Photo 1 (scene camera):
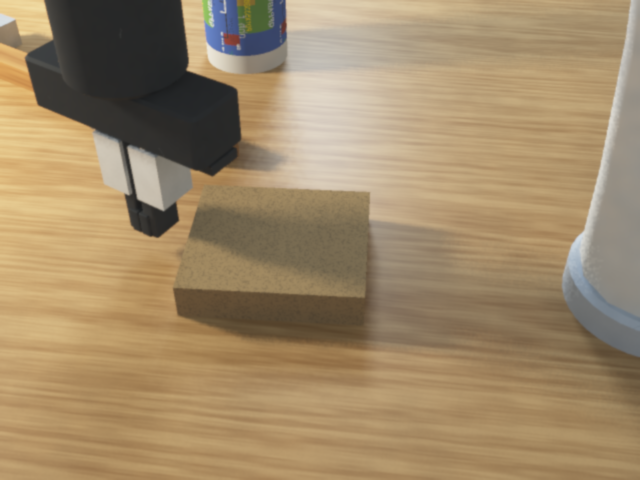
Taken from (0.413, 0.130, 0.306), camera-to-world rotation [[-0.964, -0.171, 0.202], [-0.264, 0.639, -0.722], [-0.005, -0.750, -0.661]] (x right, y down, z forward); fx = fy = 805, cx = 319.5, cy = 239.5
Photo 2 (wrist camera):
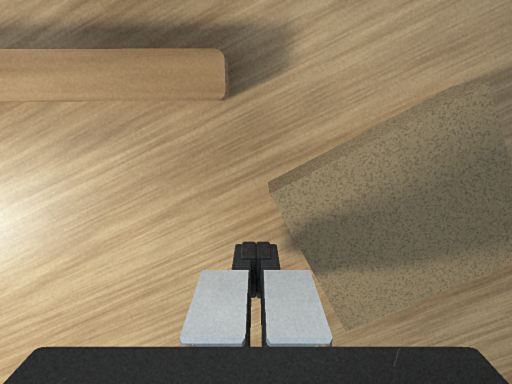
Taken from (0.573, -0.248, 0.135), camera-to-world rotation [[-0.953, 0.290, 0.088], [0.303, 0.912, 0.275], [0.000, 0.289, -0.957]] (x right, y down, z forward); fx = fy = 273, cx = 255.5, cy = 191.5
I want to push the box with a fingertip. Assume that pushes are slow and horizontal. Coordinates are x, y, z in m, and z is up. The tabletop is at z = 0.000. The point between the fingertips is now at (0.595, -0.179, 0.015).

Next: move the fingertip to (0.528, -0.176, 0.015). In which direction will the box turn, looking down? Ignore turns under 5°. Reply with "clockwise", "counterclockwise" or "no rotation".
no rotation

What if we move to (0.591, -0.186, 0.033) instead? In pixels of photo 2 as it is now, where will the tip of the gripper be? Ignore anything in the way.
(258, 265)

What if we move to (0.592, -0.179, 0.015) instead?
(261, 259)
